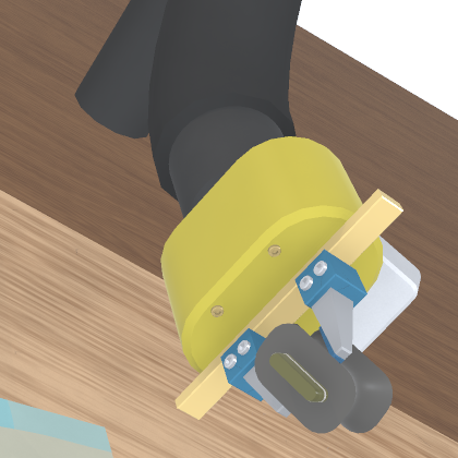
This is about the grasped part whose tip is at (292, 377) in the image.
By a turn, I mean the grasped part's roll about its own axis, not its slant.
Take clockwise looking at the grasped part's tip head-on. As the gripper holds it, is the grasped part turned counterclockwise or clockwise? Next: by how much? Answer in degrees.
counterclockwise, 9°

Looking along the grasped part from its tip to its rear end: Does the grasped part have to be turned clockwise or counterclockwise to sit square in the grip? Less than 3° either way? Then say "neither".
clockwise

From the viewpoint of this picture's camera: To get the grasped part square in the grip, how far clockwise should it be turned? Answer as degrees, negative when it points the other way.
+9

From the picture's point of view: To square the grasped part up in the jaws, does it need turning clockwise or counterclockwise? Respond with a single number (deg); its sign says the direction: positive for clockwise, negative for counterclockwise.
+9
